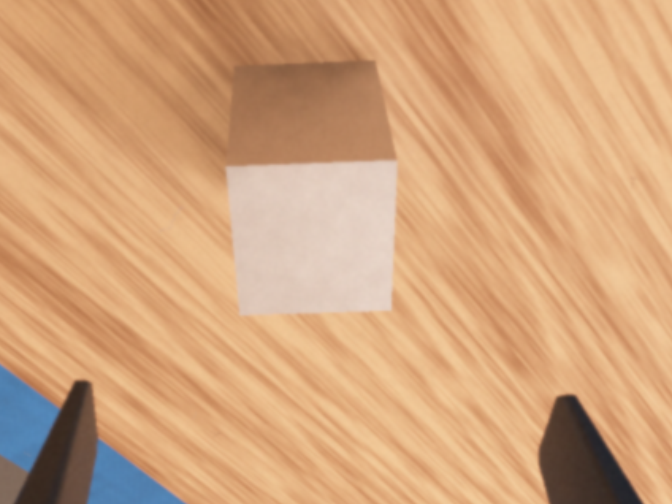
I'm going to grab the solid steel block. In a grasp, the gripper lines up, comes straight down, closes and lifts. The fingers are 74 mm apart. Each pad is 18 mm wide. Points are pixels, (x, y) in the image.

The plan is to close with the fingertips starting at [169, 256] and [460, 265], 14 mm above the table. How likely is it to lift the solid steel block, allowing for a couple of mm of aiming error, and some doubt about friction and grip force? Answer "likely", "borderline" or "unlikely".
unlikely
